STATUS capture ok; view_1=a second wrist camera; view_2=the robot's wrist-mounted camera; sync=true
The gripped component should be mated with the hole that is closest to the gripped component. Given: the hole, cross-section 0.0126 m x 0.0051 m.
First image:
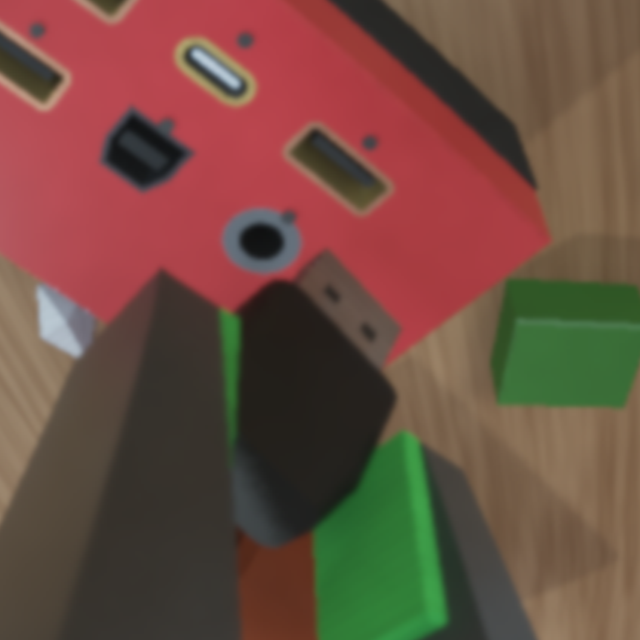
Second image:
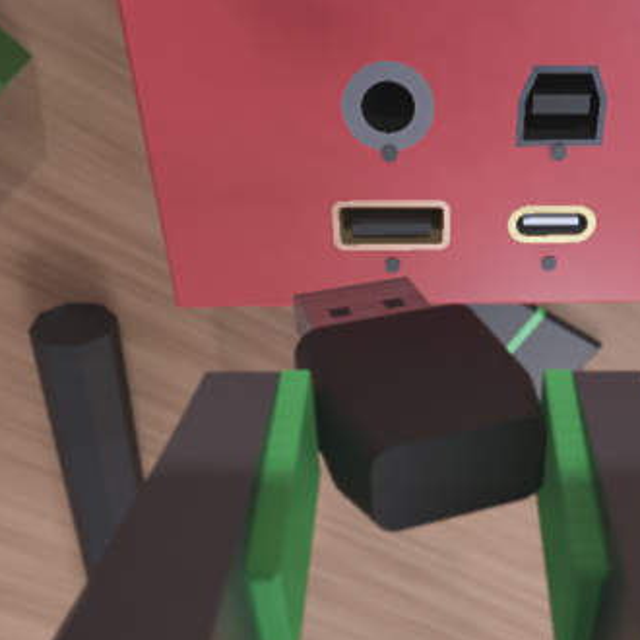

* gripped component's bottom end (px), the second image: (352, 304)
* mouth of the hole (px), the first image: (339, 170)

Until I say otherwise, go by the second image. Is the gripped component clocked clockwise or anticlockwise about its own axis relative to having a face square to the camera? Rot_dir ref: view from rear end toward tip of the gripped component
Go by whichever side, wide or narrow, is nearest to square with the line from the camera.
clockwise
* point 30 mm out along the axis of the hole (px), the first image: (337, 327)

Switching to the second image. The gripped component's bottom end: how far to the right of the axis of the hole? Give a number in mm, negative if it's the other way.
-3.8

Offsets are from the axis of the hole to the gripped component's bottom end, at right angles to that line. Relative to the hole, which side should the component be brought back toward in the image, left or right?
Right
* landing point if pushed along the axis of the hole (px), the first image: (350, 196)
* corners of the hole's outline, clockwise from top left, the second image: (338, 206), (443, 206), (443, 243), (340, 244)
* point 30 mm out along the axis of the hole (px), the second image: (388, 374)
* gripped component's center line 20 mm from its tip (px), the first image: (285, 405)
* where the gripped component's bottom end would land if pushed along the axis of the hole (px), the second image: (360, 212)

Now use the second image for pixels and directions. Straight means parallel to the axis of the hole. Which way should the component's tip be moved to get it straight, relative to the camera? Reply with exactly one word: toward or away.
toward

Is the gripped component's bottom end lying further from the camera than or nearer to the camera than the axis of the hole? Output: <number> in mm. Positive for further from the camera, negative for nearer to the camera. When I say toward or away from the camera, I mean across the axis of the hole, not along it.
-1.5
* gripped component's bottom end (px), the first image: (351, 297)
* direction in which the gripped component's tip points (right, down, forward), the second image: [-0.35, -0.47, 0.81]

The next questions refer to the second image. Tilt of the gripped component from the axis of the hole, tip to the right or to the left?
left
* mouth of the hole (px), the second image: (391, 225)

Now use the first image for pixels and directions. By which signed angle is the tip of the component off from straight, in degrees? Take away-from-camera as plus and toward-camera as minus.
+9°

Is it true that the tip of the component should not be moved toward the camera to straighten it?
No
